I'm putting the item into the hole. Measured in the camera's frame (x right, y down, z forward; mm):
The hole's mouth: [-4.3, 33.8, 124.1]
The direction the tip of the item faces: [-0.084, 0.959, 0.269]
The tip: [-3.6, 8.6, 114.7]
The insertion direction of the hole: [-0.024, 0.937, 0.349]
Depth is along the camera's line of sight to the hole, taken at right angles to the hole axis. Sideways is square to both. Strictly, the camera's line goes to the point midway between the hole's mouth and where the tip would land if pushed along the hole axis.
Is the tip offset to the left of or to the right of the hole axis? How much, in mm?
0.0 mm
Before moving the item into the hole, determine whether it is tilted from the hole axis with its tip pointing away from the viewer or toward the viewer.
Toward
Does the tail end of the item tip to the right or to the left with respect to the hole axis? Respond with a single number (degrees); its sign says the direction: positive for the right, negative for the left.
4
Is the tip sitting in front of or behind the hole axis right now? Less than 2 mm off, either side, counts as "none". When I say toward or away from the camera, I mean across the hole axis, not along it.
none
